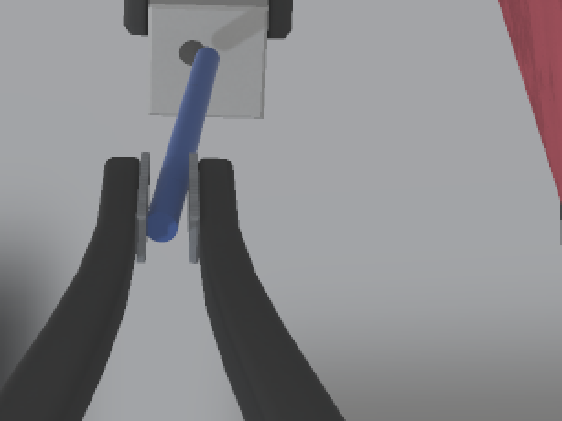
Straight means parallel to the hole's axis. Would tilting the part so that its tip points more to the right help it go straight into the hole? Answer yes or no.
no
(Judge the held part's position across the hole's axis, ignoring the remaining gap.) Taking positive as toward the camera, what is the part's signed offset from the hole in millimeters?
+1 mm
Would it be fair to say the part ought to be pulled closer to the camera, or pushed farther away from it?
pushed
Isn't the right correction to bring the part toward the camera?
No
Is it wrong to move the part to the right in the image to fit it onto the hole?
Yes
